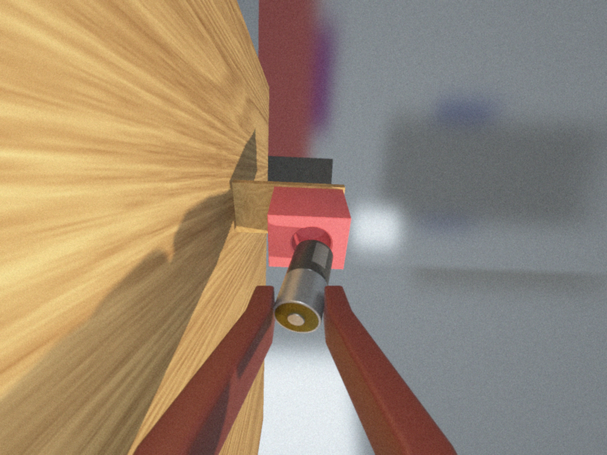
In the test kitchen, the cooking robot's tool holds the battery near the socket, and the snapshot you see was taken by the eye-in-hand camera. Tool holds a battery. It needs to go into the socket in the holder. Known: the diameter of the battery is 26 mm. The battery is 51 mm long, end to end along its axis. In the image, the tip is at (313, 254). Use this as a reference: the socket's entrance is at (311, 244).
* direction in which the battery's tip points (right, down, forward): [0.21, -0.57, 0.79]

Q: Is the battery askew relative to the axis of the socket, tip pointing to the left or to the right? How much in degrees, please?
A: right, 12 degrees

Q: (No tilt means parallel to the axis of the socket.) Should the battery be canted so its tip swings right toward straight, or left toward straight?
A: Left

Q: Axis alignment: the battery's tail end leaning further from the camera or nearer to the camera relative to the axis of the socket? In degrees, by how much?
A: further, 3 degrees

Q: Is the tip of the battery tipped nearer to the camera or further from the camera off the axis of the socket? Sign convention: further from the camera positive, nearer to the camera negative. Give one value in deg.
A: -3
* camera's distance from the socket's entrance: 18.6 cm
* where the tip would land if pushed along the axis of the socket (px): (313, 245)
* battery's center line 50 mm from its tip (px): (296, 318)

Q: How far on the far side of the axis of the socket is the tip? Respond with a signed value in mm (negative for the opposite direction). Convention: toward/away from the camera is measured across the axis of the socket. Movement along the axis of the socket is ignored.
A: 1.3
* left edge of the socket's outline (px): (291, 245)
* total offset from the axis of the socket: 1.9 mm
